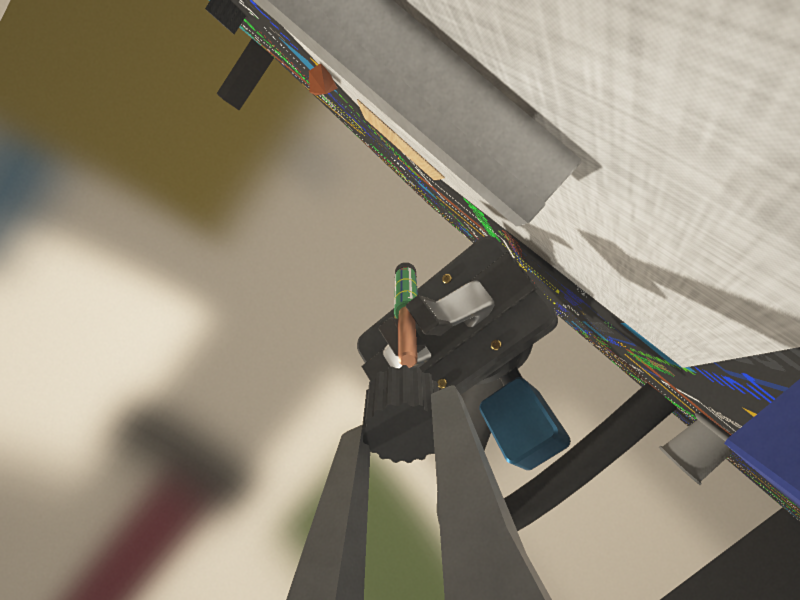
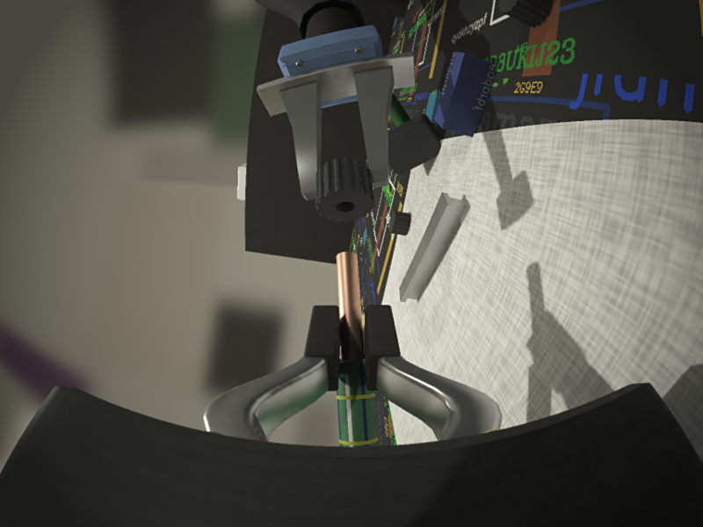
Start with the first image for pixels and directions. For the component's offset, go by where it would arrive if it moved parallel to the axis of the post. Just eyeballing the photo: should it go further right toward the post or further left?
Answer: It should go further right.
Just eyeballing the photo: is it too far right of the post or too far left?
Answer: It's too far left.
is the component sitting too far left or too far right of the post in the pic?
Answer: too far left
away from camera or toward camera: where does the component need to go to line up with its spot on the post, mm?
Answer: away from camera, 3.2 mm
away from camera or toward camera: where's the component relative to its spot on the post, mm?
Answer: toward camera, 3.2 mm
